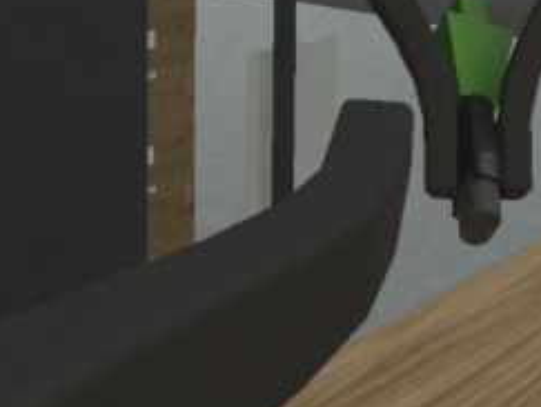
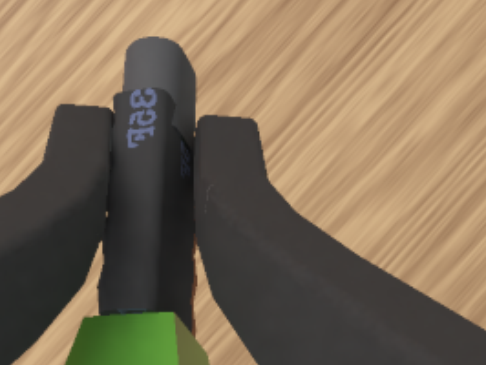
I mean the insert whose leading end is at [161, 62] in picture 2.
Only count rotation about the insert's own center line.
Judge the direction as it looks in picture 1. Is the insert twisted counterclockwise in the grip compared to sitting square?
No
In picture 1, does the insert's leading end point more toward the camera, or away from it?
Toward
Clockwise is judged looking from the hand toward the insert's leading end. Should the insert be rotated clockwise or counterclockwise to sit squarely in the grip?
Clockwise
